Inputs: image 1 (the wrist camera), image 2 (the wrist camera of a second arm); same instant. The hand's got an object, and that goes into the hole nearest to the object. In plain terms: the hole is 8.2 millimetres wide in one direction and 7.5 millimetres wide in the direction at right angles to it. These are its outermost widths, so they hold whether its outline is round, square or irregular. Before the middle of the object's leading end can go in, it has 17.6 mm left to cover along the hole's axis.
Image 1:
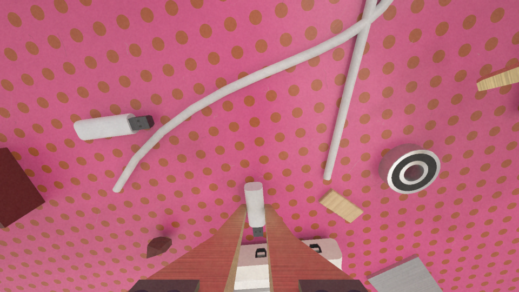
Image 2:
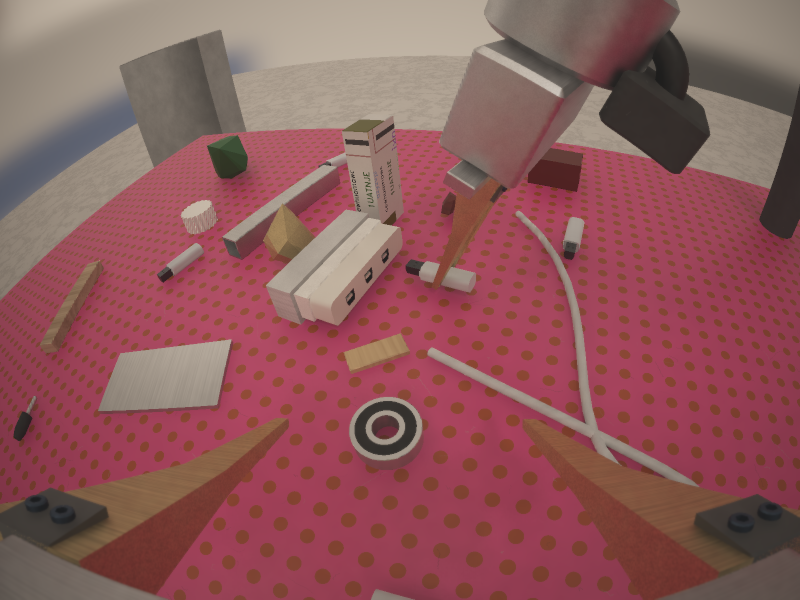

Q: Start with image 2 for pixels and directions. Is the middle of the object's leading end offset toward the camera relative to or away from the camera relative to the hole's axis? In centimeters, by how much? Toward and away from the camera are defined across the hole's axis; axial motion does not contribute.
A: away, 0.29 cm
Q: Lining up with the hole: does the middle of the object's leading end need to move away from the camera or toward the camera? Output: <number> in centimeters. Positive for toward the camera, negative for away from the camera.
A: 0.29
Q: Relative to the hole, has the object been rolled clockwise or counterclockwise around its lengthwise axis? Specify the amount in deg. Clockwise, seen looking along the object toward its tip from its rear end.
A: 0 degrees
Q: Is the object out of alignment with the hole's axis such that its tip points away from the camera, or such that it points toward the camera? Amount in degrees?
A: away, 2 degrees
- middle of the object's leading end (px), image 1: (258, 233)
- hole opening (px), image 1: (260, 252)
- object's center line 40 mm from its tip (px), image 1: (254, 194)
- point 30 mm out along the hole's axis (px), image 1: (256, 225)
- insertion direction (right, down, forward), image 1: [0.11, 0.92, 0.38]
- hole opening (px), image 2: (385, 256)
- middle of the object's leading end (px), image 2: (408, 266)
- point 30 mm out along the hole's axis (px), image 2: (424, 265)
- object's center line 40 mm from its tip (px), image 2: (461, 280)
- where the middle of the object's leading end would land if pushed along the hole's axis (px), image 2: (386, 261)
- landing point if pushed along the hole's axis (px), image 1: (260, 248)
